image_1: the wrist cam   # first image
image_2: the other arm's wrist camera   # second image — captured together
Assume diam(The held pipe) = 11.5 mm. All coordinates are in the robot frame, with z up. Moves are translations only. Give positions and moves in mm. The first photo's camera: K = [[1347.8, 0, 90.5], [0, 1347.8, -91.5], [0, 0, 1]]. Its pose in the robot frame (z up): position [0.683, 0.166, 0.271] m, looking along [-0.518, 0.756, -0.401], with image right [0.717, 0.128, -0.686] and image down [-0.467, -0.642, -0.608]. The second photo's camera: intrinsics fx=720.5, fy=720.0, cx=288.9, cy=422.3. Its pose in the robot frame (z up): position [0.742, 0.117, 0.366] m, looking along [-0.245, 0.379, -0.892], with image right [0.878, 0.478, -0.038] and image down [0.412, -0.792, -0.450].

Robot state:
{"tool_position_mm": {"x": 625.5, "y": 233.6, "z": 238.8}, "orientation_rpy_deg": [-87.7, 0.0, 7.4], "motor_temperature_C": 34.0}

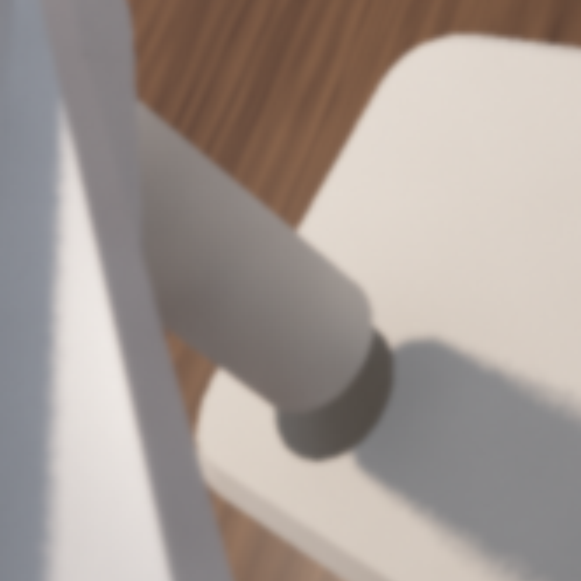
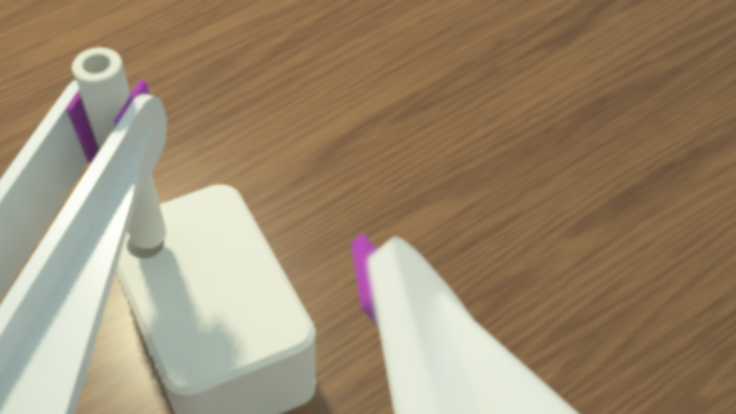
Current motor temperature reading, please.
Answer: 34.0 C
